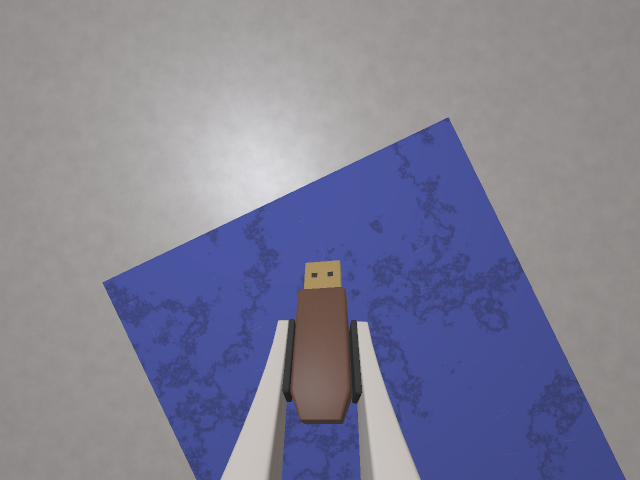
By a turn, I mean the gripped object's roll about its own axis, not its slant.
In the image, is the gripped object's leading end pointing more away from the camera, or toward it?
Away
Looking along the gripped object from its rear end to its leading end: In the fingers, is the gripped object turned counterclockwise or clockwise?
Counterclockwise
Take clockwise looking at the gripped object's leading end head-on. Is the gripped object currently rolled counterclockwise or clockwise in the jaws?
Clockwise
